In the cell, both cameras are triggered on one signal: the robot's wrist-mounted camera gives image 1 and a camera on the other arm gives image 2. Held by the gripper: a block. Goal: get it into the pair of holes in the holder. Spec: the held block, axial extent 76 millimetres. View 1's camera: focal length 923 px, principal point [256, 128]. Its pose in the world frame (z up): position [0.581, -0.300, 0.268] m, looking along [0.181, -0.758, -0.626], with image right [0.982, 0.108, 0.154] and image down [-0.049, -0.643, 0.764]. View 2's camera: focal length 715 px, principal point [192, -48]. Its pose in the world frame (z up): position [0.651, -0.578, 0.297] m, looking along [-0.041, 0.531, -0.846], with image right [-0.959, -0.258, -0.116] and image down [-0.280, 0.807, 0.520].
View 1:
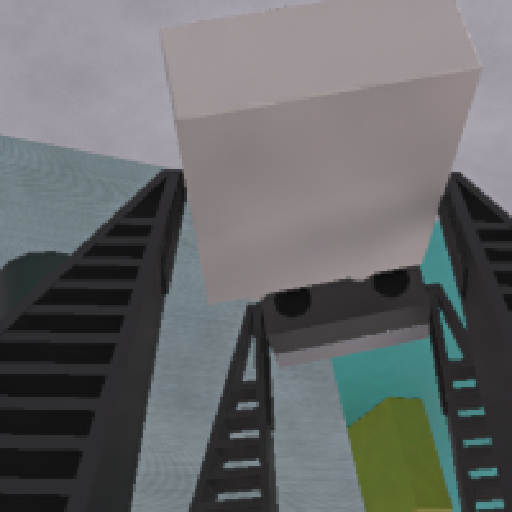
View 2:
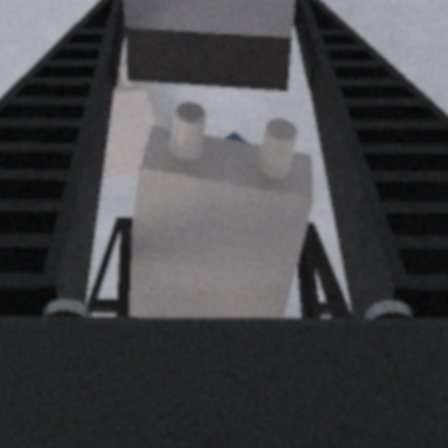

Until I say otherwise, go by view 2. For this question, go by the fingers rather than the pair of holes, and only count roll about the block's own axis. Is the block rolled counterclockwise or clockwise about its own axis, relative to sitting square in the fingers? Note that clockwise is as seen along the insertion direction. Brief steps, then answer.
Across its tip, its midline runs from [175, 107] to [298, 130]
Square in the fingers, that would run from [174, 116] to [296, 121]
So it's rolled about 12° counterclockwise
Answer: counterclockwise
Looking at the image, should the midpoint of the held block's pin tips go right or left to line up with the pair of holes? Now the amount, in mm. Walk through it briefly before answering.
Tip at [236, 118], pair of holes at [209, 68]
Gap along the axis ≈ 13.3 mm
Pushed straight in, it lands at [238, 71]
Its miss has a component of 29.2 px right
Scale that way ≈ 4.41 px/mm
Offset = 29.2 / 4.41 = 6.6 mm
Answer: left, 6.6 mm
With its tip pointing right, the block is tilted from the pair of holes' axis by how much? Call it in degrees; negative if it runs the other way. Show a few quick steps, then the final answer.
Tip at [236, 118]
50 mm back along its center line: [208, 270]
If it were straight, that would be at [230, 273]
The difference has a component of 21.7 px left
At about 3.8 px/mm, that's 21.7 / 3.8 = 5.7 mm
Its tail end leans asin(5.7 / 50) = 7° that way, so its tip points right
Answer: 7
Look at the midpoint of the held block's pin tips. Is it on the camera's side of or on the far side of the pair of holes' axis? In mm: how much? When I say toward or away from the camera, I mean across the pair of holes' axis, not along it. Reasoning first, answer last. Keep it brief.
View 2: tip at [236, 118], pair of holes at [209, 68]
View 1: tip at [305, 273], pair of holes at [341, 289]
Let g be the gap along the axis, d the offset away from view 2's camera, and s the offset to the right in view 2
s ≈ 6.6 mm
In view 2 it looks 11.5 mm out along the axis: 0.83 g - 0.56 d + 0.01 s = 11.5
In view 1 it looks 4.2 mm out along the axis: 0.36 g + 0.93 d - 0.01 s = 4.2
Solving: g = 13.4 mm, d = -0.6 mm
Answer: camera's side, 0.6 mm
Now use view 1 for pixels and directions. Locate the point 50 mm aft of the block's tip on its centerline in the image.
[312, 147]
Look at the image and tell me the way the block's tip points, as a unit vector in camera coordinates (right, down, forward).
[0.03, 0.53, 0.85]
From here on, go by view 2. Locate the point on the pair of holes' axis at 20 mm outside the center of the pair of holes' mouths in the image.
[207, 138]
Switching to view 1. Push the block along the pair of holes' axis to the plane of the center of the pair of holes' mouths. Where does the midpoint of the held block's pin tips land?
[311, 296]
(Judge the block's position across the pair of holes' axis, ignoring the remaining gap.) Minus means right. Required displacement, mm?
-6.6 mm
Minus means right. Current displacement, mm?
6.6 mm
